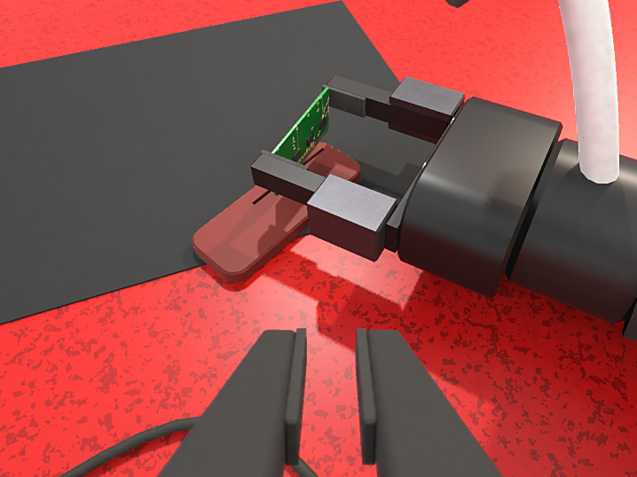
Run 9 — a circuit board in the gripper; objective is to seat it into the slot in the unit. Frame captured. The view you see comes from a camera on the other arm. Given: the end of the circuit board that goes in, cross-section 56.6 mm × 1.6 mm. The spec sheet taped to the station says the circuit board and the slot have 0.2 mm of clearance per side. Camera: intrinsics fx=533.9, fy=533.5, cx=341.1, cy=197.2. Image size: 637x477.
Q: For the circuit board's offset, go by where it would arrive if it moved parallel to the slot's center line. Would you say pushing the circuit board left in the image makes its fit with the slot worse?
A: No

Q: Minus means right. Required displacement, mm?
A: 8 mm

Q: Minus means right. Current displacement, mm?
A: -8 mm

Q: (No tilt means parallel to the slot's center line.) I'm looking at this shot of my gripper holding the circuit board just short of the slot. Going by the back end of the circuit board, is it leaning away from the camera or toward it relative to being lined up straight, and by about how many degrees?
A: Toward the camera, 5°

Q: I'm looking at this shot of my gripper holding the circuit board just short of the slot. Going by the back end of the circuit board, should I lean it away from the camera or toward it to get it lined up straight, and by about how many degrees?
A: Away from the camera, 5°

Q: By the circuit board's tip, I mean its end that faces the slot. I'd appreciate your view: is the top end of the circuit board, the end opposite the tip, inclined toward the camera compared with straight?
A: Yes

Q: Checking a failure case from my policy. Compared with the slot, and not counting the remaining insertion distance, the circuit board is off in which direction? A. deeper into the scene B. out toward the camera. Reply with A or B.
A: A

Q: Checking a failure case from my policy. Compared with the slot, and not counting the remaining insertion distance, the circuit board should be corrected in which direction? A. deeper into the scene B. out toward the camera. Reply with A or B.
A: B

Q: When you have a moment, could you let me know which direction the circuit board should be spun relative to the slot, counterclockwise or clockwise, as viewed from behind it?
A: Clockwise
